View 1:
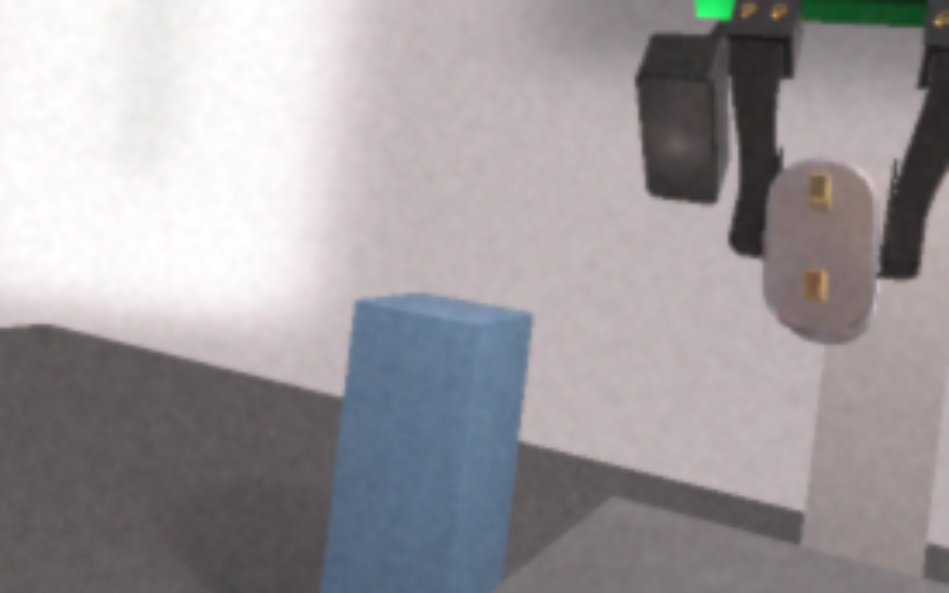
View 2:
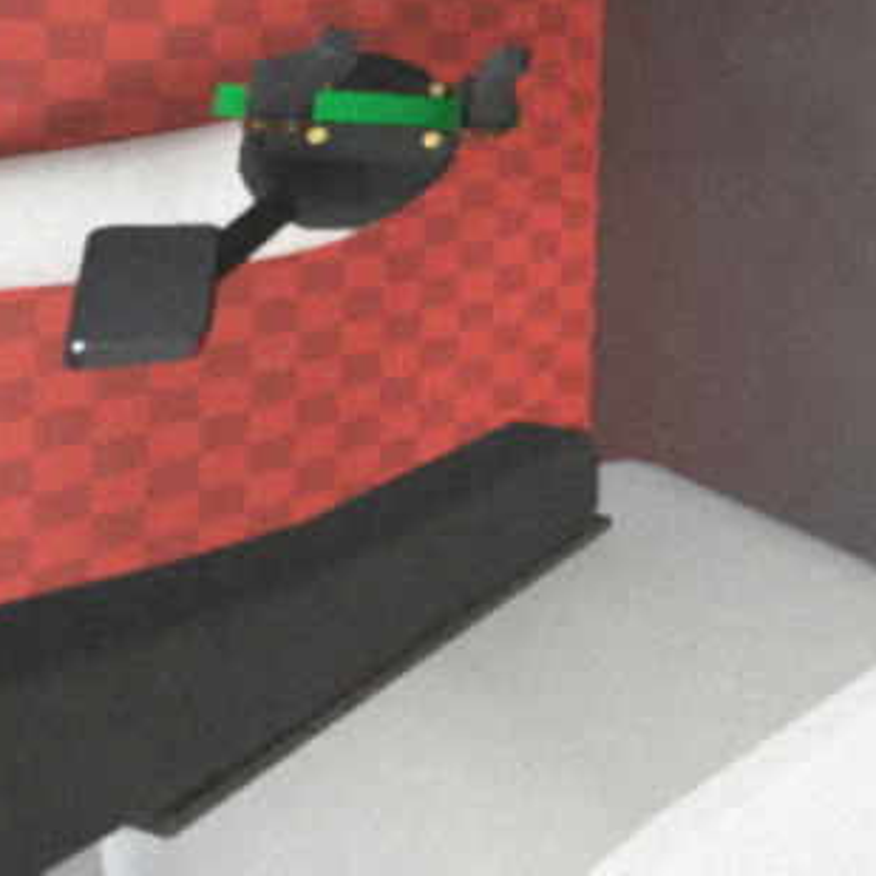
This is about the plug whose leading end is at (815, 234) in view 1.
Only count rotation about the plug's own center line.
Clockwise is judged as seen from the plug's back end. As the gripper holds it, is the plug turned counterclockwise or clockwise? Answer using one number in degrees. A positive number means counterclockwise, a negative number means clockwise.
-5
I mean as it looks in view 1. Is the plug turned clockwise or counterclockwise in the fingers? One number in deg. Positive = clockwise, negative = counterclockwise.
-5
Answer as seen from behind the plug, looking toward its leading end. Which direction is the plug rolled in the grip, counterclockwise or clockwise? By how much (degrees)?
5° clockwise
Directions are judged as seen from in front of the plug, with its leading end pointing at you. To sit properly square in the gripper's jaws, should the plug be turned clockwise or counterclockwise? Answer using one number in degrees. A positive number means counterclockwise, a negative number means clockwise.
-5
